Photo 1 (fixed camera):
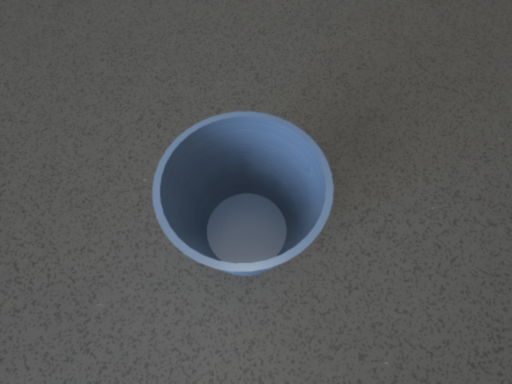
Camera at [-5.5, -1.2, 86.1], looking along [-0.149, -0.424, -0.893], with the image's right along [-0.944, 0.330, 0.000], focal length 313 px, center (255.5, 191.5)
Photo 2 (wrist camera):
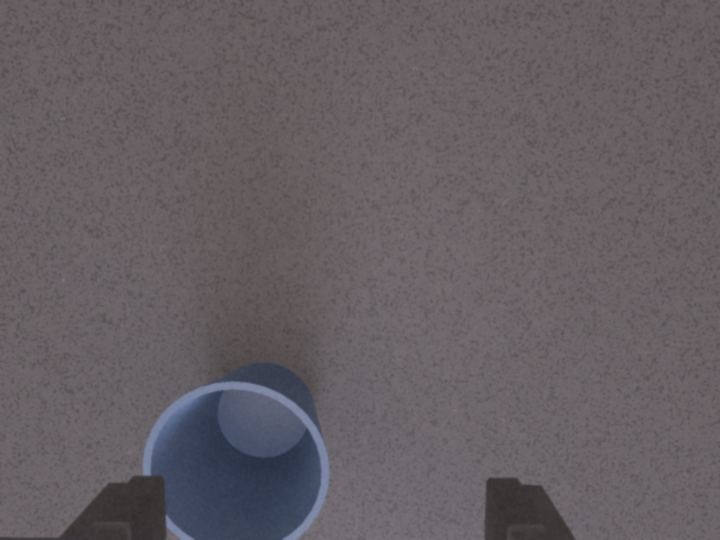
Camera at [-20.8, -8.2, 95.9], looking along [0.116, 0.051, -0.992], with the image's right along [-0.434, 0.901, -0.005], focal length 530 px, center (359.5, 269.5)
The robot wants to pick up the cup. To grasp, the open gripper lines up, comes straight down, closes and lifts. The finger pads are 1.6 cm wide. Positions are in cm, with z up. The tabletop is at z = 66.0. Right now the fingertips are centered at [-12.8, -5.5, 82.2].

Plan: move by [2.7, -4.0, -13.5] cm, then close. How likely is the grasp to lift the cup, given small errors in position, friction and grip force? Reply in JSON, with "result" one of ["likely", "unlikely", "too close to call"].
{"result": "too close to call"}

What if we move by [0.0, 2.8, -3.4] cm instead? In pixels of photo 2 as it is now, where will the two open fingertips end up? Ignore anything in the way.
[278, 484] and [536, 486]

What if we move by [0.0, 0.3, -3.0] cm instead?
[208, 460] and [473, 461]

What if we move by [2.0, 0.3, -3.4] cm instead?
[188, 501] and [443, 503]
